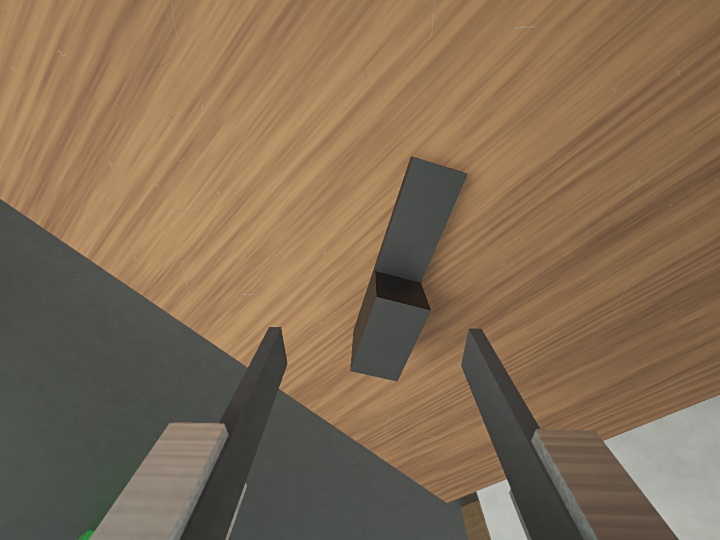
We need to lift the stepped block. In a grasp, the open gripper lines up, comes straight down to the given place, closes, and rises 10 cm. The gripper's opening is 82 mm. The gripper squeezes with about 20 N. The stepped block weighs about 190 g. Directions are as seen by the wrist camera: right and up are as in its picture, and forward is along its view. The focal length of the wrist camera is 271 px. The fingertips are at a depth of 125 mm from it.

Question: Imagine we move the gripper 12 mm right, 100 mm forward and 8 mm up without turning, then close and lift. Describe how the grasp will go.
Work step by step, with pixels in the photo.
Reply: Open fingertips: (332, 301) and (431, 301)
Their height above the table: 28 mm
Way in: clear.
The fingers overlap it by 25 mm from their tips.
Width at the pads: 46 mm
Once gripped, the pads press on it about 5° from head-on.
Weight: about 190 g
Center of mass: (391, 302), 7 mm horizontally from the middle of where it's gripped
The pads can hold that.
Answer: It's held firmly, and lifts cleanly.
